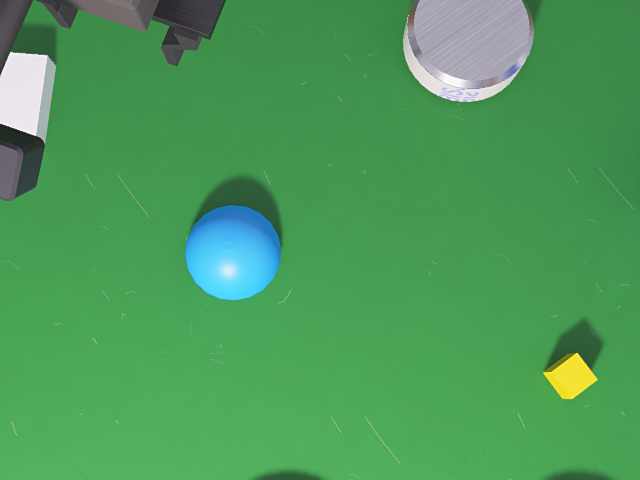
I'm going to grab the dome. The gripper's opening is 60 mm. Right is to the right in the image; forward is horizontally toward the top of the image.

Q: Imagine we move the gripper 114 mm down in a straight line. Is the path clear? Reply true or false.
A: false
